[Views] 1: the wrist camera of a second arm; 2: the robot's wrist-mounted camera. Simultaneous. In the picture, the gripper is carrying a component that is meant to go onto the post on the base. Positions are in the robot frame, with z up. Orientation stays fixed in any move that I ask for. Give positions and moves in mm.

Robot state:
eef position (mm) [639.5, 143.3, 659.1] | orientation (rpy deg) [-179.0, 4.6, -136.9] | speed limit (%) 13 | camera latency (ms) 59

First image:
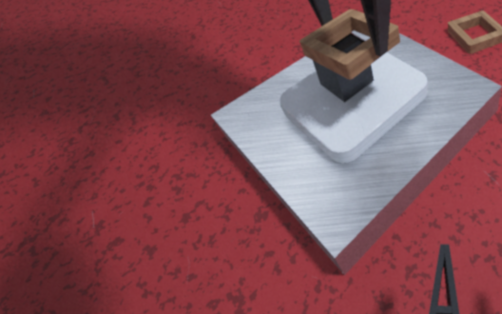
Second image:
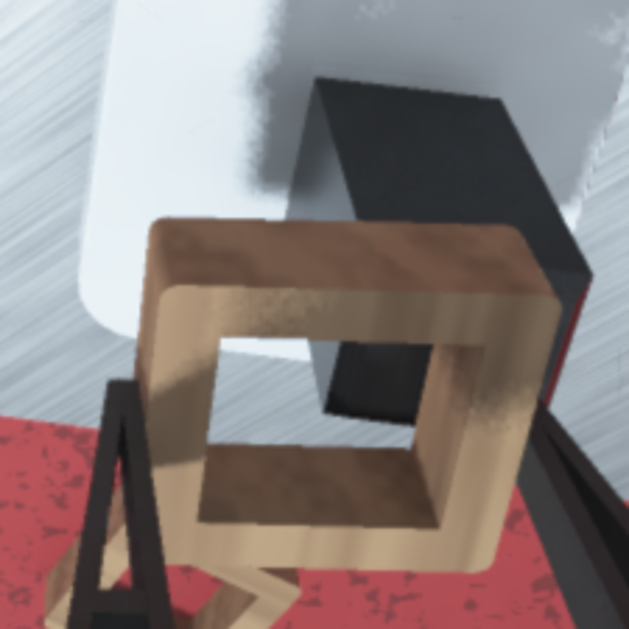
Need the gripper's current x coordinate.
639.5
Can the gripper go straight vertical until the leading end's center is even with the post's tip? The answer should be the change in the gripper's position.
[0.0, 0.0, -3.3]
